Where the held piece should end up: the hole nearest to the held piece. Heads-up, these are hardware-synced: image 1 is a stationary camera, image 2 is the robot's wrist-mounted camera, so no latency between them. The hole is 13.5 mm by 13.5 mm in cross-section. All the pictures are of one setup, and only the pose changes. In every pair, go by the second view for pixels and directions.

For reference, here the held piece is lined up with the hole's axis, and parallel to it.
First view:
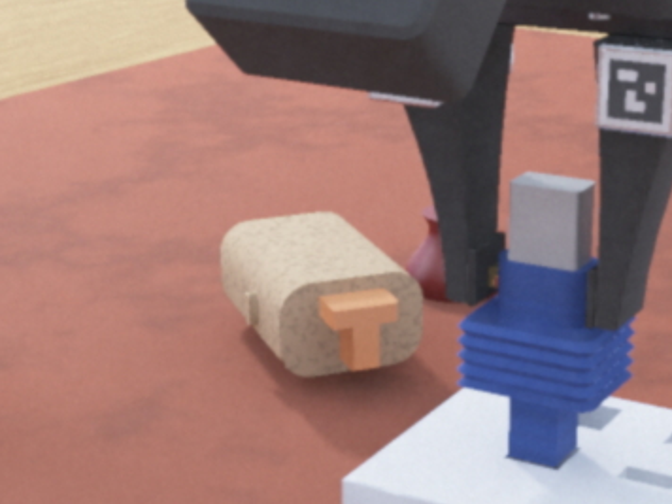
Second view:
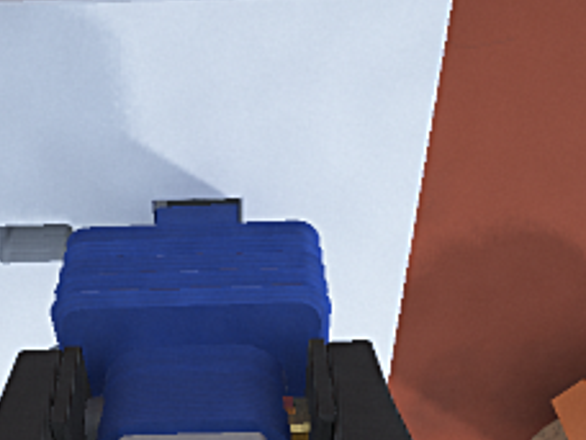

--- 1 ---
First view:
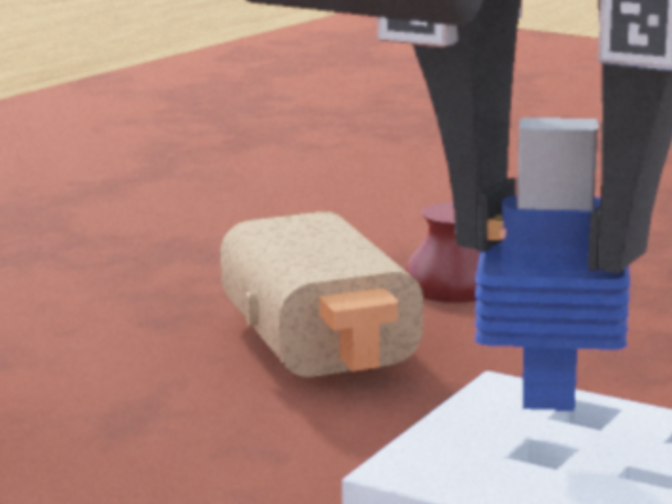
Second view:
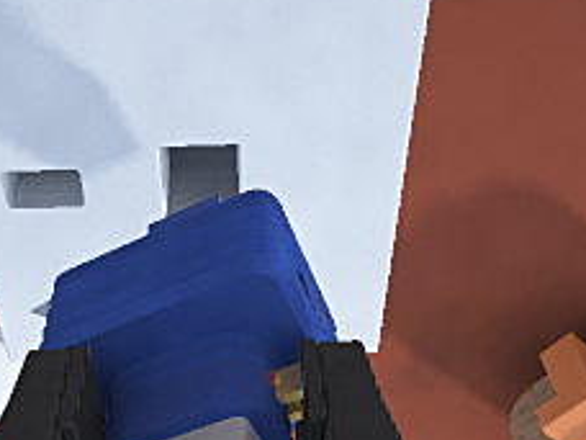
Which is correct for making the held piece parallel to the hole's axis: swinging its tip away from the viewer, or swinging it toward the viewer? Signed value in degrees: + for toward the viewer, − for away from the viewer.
0
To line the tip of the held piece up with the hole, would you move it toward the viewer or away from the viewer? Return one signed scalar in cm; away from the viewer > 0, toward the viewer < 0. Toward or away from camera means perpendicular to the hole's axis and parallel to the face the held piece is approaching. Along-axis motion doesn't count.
-0.3
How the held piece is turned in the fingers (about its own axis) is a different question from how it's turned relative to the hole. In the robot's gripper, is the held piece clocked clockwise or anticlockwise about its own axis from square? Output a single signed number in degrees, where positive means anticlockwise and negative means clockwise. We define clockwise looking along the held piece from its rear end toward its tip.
23
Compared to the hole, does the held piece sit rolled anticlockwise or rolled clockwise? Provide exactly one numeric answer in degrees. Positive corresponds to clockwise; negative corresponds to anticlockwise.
-23
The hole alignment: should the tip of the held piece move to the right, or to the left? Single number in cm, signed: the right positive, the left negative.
0.0
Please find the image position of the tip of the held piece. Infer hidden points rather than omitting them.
[200, 239]
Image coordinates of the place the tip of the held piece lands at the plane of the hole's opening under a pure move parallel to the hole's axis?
[202, 199]

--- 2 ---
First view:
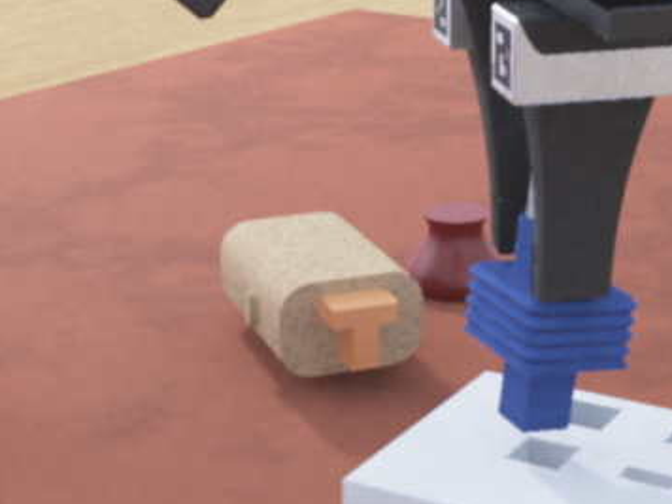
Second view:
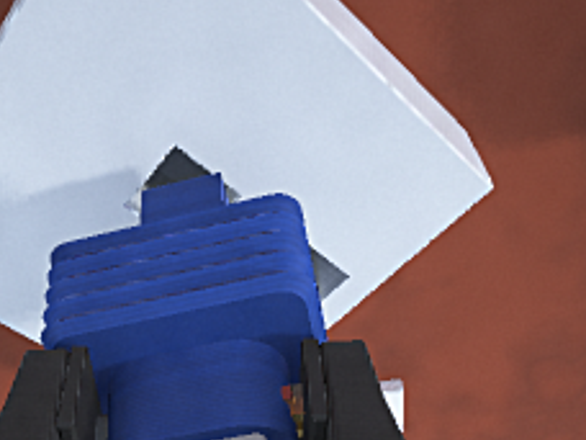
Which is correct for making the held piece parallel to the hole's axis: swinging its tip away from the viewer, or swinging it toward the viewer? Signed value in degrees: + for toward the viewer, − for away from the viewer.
-6
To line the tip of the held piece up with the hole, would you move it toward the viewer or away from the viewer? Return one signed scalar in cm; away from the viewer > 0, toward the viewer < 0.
0.2
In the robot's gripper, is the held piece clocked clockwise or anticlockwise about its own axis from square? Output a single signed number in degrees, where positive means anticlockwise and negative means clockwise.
12
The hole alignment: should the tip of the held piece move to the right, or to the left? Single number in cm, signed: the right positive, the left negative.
-0.2
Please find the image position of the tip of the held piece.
[191, 212]
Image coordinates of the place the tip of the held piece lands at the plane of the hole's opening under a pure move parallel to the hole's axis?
[191, 188]

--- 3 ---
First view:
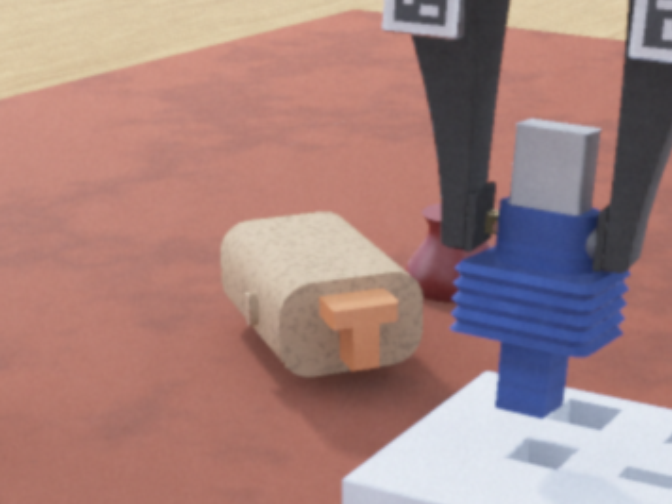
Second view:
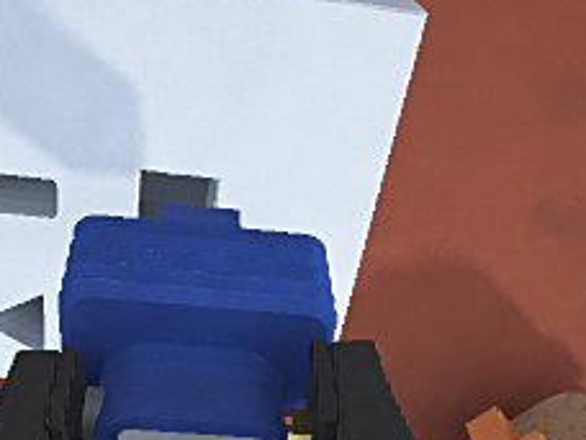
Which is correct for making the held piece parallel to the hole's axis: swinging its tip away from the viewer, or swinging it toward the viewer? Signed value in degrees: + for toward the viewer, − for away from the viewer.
-6
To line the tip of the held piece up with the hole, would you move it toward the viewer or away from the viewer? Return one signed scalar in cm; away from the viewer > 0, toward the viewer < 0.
0.1
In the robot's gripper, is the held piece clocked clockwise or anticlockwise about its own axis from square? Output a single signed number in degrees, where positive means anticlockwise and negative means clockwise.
-8
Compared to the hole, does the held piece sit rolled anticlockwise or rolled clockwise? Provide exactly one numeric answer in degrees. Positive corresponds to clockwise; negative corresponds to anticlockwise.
-2
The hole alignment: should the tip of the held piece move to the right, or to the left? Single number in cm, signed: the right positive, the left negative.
-0.4
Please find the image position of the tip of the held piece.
[197, 239]
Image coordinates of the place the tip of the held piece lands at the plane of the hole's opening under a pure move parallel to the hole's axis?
[196, 209]
